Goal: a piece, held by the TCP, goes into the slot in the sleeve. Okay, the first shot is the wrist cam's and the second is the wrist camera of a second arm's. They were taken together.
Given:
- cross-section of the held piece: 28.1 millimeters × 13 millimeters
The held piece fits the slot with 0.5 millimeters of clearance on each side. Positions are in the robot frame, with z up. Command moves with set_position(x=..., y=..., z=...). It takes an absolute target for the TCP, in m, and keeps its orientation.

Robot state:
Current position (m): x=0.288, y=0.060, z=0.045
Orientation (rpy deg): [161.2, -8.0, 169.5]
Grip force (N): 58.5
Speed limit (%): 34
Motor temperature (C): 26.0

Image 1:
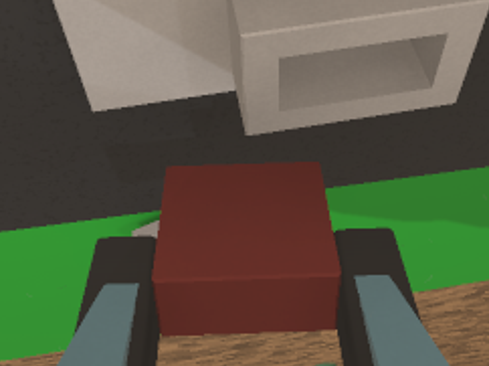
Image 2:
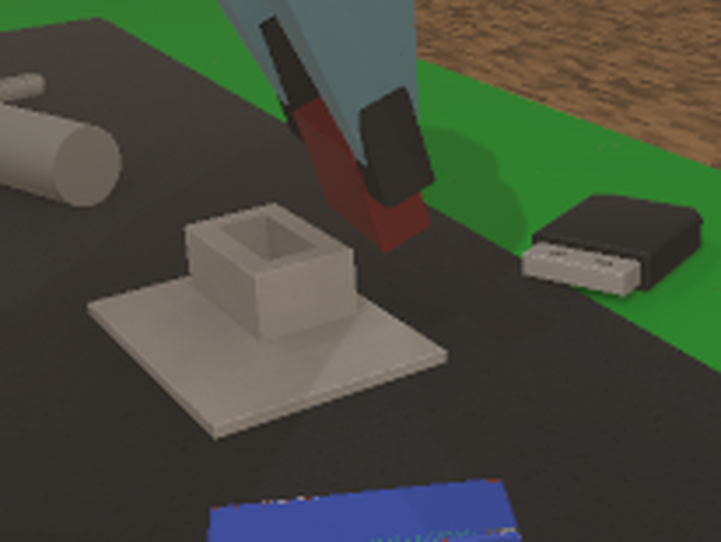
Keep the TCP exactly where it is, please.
set_position(x=0.288, y=0.060, z=0.045)
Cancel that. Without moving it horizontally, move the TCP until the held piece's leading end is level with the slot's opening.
set_position(x=0.288, y=0.060, z=0.038)
